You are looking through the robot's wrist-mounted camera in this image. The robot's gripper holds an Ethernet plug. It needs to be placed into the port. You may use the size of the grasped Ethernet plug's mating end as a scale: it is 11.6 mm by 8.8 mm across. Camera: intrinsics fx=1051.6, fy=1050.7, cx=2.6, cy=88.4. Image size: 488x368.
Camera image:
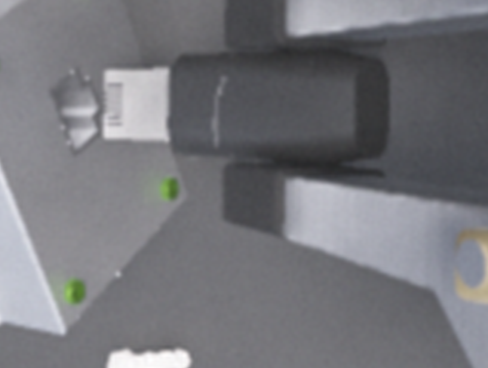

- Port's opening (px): [75, 112]
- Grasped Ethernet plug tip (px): [116, 104]
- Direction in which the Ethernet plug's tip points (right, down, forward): [-0.72, 0.00, 0.70]
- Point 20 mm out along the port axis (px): [167, 114]
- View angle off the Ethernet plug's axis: 52°
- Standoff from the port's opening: 9.4 mm
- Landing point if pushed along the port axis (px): [74, 103]

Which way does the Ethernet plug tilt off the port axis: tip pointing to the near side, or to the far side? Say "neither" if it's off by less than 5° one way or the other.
neither

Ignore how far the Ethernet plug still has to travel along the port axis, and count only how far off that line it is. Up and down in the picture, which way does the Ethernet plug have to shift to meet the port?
Down

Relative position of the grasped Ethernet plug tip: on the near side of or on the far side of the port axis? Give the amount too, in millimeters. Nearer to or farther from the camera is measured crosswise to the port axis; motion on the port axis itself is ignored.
0.3 mm to the near side

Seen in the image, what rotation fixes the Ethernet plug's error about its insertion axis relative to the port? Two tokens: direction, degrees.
anticlockwise 31

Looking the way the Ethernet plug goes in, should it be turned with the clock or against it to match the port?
Against it
